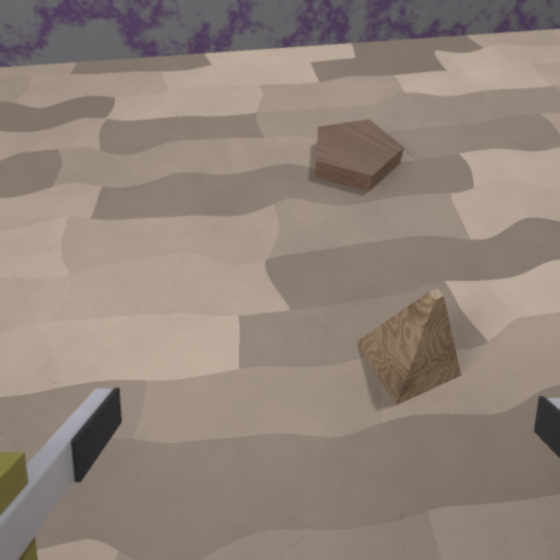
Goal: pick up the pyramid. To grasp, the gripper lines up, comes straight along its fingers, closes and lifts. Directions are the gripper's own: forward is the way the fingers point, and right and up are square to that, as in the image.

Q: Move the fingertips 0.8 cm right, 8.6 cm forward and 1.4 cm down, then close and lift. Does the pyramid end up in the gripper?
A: No.

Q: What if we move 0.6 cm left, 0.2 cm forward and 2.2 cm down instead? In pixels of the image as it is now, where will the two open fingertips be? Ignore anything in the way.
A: (107, 475) and (497, 485)

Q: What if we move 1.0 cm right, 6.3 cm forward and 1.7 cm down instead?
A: (205, 366) and (472, 371)

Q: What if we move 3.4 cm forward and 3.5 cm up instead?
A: (153, 248) and (493, 253)

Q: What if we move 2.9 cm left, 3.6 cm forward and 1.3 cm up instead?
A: (69, 313) and (391, 318)

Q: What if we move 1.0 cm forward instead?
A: (134, 386) and (516, 394)

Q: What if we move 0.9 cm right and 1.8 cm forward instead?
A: (175, 375) and (536, 383)

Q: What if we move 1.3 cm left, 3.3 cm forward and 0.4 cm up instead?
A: (117, 344) and (442, 350)
